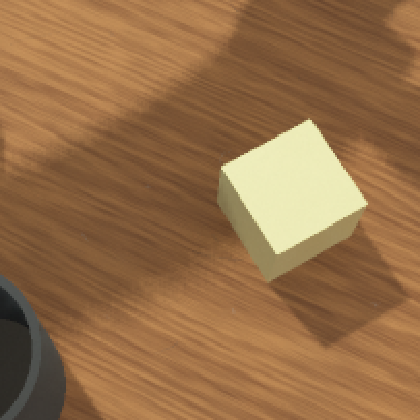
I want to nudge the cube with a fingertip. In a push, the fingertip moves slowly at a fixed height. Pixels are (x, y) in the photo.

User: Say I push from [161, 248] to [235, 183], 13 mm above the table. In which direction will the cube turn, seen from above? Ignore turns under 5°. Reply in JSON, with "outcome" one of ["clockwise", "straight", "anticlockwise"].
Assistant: {"outcome": "clockwise"}
